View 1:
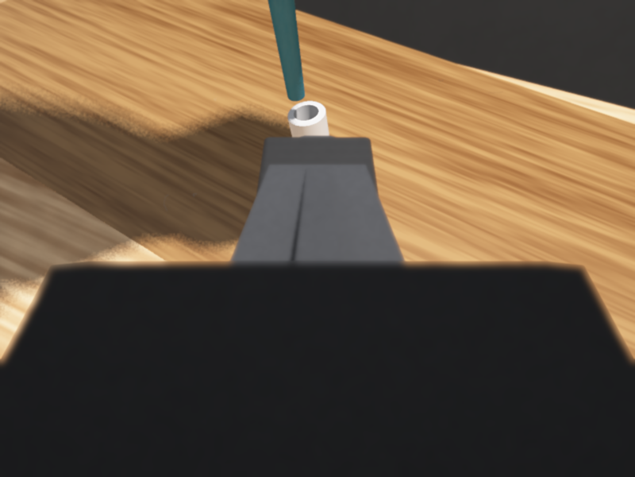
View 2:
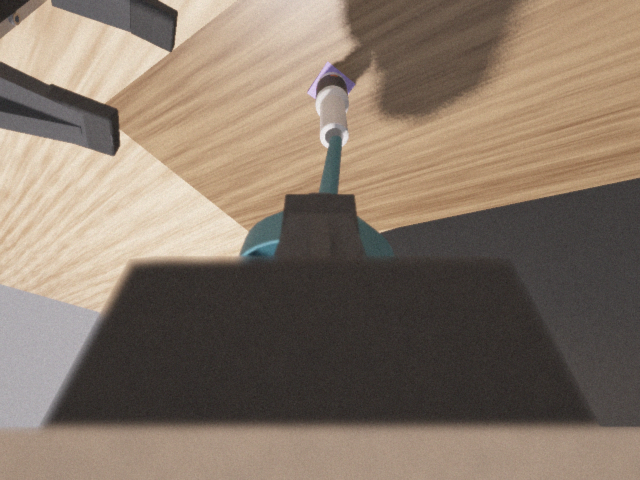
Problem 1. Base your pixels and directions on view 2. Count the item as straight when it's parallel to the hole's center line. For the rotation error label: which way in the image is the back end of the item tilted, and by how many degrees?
Left, 7°

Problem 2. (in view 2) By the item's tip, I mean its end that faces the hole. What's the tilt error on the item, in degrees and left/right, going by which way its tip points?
7° right

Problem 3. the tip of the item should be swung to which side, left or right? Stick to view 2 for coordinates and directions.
left

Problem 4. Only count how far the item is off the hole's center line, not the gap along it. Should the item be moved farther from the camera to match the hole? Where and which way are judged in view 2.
Yes

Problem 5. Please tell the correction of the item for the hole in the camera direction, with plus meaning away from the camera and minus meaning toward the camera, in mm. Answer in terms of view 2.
+2.2 mm

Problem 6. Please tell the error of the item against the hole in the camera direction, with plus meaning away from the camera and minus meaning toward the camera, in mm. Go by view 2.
-2.2 mm
